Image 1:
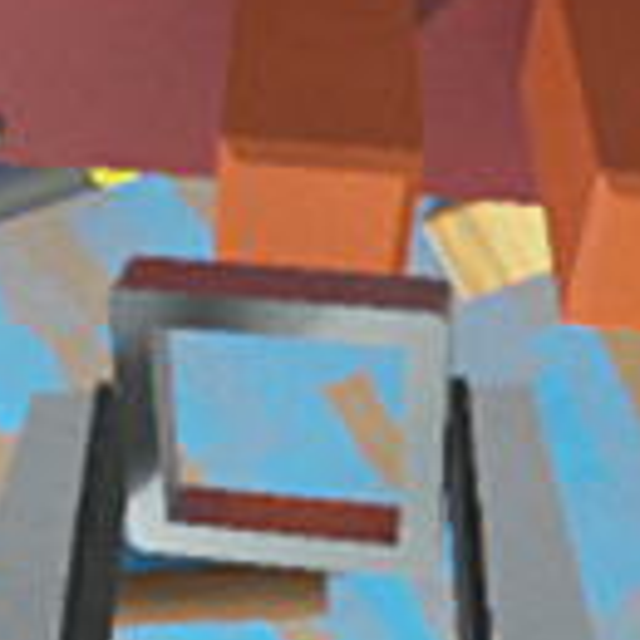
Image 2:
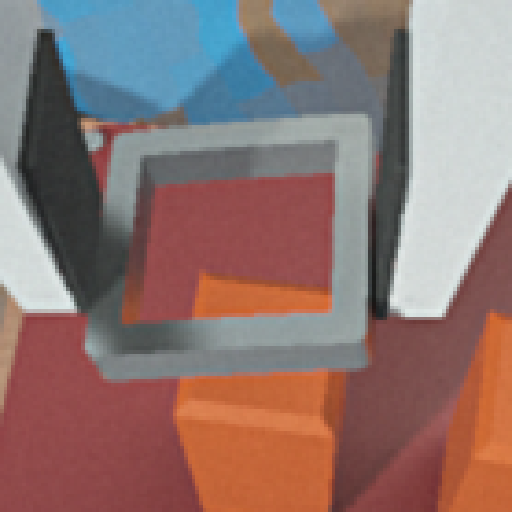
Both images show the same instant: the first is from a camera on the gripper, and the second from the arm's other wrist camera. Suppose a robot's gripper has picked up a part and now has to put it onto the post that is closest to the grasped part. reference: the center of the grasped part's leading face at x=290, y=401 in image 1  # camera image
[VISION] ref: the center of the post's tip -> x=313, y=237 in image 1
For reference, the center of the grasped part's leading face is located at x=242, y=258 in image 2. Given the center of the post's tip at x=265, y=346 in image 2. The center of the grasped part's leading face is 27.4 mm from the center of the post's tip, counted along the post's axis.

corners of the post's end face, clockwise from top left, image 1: x=236, y=162, x=405, y=177, x=384, y=307, x=225, y=294
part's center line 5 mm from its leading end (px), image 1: x=281, y=431
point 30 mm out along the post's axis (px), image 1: x=310, y=422
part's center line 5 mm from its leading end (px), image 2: x=233, y=235
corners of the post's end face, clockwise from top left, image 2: x=211, y=279, x=340, y=296, x=321, y=417, x=189, y=399
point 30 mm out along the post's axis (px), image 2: x=258, y=252
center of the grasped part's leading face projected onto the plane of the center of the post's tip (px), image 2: x=251, y=343
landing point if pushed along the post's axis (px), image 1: x=294, y=234

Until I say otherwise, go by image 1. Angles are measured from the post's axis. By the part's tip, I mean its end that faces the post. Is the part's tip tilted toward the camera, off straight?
No.

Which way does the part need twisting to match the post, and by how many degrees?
Clockwise, 6.9°

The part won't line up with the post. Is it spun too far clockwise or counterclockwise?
It's spun 6.9° too far counterclockwise.

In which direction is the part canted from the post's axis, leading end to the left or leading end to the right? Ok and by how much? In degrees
9.5° right

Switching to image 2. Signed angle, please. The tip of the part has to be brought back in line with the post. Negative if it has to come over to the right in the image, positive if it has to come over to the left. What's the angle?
8.2°

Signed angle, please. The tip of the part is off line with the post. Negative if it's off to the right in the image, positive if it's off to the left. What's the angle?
-8.2°
